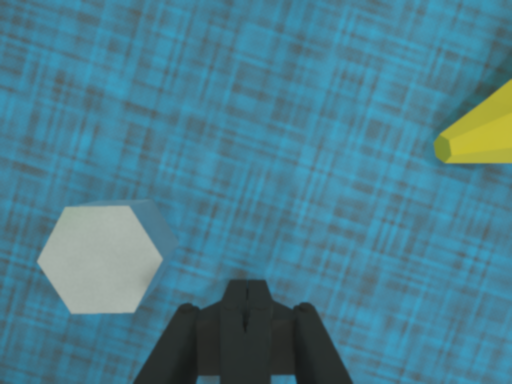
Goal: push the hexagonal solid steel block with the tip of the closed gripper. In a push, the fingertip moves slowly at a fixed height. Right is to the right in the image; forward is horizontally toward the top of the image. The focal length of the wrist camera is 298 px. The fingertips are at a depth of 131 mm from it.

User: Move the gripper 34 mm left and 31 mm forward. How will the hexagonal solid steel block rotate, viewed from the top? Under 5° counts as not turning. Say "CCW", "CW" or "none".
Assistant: CCW

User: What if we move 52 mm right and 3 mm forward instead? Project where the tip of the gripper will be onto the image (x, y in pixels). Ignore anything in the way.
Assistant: (366, 295)

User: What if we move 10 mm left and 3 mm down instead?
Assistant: (226, 298)
